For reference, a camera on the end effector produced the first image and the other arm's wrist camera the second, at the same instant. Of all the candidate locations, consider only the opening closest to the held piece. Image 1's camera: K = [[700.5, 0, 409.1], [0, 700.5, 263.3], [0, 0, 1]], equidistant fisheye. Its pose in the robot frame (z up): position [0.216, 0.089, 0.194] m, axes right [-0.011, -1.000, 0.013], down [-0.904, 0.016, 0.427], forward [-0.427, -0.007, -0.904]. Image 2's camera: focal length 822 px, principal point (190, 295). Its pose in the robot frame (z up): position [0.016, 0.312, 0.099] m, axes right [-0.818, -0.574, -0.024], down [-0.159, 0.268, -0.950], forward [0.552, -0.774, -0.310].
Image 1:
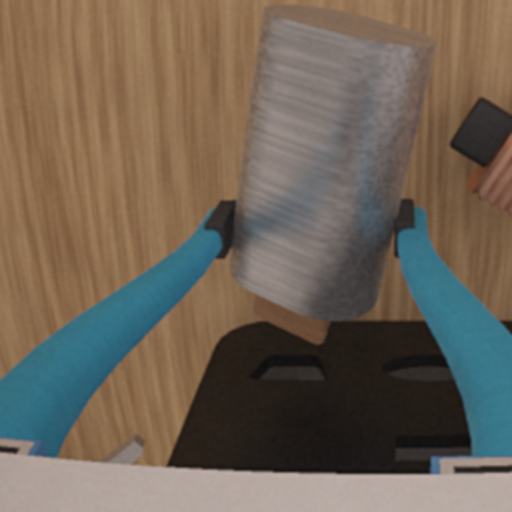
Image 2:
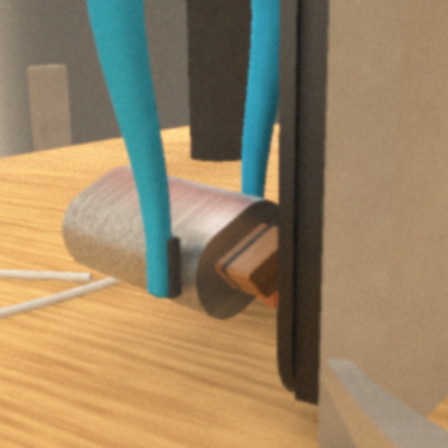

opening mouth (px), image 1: (290, 366)
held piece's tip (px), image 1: (297, 320)
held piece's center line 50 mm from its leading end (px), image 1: (327, 142)
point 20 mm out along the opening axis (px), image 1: (285, 303)
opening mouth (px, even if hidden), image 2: (323, 288)
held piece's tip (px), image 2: (277, 269)
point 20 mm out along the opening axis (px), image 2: (259, 277)
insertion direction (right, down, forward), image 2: [0.81, 0.16, -0.57]
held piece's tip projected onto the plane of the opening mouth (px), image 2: (328, 278)
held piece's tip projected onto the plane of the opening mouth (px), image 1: (301, 370)
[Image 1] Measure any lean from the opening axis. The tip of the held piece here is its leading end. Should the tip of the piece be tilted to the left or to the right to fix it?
The tip should be tilted to the right.
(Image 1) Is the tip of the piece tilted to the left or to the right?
The tip is tilted to the left.
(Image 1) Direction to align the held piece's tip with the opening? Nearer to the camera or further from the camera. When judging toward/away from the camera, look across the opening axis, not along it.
further
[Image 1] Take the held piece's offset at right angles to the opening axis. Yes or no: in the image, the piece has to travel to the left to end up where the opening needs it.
Yes
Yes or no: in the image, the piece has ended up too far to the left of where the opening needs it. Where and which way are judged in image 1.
No
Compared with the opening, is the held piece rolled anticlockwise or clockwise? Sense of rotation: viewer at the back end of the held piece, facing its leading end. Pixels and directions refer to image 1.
clockwise
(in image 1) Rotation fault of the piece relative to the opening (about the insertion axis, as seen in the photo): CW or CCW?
CW
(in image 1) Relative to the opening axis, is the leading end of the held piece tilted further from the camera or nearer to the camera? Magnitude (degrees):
further, 5°
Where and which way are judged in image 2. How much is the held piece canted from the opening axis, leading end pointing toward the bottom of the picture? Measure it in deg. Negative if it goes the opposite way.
6
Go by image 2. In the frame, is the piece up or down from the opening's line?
It's up from the line in the frame.
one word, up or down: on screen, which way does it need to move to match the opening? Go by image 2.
down
